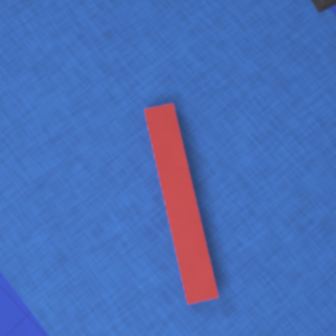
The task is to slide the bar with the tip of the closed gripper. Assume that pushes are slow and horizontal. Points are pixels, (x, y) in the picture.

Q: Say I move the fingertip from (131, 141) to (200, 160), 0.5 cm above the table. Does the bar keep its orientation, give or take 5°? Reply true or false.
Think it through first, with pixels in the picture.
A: In the picture, it goes mostly right.
The center of mass is at (180, 201).
The push's line passes above the center of mass.
Pushing right, above the center of mass, turns it clockwise.
Answer: false
